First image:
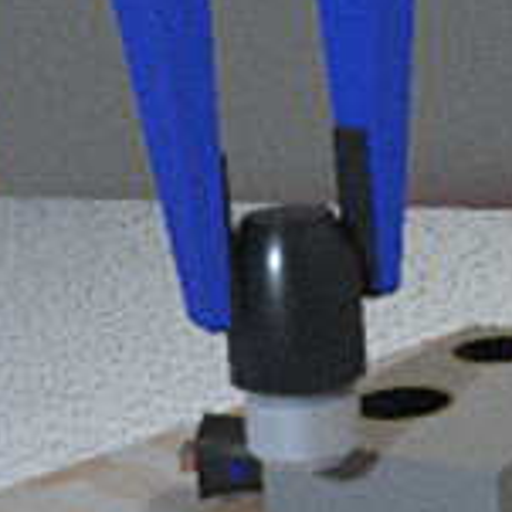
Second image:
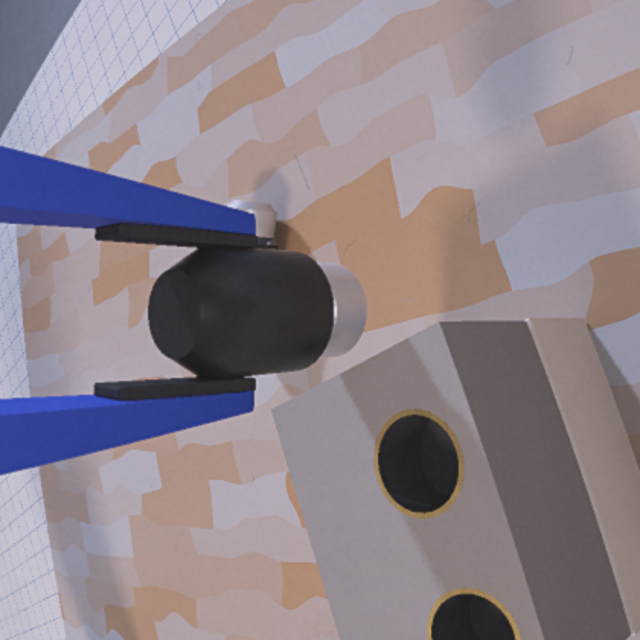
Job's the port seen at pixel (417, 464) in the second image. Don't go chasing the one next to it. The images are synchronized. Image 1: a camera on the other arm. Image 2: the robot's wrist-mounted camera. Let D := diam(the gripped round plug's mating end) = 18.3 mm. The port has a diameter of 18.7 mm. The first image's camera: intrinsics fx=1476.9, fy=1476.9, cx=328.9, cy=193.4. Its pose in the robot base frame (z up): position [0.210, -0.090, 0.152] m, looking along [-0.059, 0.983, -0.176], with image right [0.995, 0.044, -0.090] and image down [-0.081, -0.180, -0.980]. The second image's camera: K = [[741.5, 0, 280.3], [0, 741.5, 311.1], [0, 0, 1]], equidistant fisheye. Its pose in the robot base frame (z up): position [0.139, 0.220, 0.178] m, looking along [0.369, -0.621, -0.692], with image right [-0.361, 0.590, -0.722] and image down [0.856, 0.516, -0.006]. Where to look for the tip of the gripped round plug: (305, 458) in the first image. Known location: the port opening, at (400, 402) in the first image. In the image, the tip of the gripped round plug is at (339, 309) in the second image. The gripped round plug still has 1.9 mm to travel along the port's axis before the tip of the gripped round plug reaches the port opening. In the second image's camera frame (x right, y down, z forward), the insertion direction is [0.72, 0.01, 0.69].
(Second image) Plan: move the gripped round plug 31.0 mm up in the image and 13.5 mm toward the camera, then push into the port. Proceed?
Not yet. That move goes the wrong way. Move the gripped round plug 31.0 mm down in the image and 13.5 mm toward the camera. Then guide it straight in.
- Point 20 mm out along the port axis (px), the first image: (391, 295)
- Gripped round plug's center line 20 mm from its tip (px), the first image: (296, 337)
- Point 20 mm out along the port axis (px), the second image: (346, 481)
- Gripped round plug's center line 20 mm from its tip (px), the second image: (265, 311)
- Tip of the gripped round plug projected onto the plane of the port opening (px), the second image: (345, 309)
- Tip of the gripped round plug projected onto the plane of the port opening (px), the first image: (306, 469)
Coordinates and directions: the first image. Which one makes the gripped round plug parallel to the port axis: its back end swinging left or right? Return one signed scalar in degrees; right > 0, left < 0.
-1
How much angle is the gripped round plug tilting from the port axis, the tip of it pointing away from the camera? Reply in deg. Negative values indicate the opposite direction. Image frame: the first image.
-1
